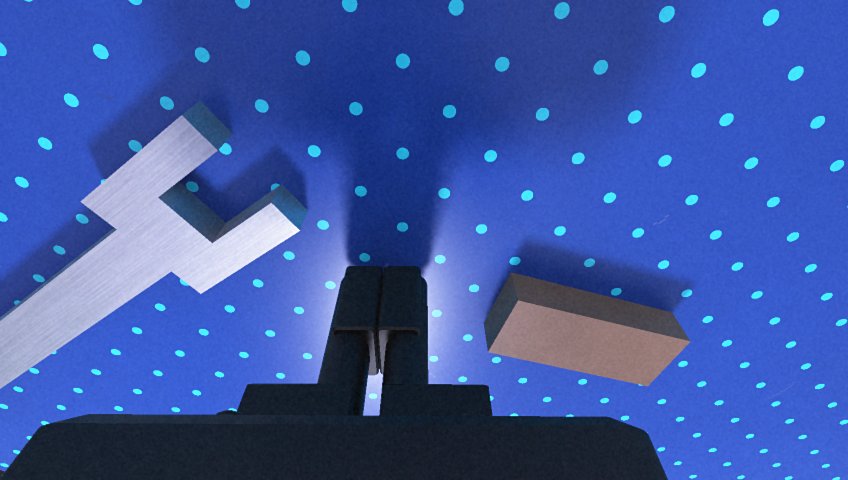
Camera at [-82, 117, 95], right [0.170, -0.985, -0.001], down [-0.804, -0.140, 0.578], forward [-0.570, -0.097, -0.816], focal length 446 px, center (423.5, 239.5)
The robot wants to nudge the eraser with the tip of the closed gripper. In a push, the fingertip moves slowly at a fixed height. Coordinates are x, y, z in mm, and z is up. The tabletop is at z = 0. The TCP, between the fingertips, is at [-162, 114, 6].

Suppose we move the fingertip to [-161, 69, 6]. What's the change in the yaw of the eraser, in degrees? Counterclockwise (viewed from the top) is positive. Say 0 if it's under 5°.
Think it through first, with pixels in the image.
The push goes from [384, 289] to [549, 307].
In the image, it goes mostly right.
The center of mass is at [582, 331].
The push's line passes above the center of mass.
Pushing right, above the center of mass, turns it clockwise.
Answer: -11
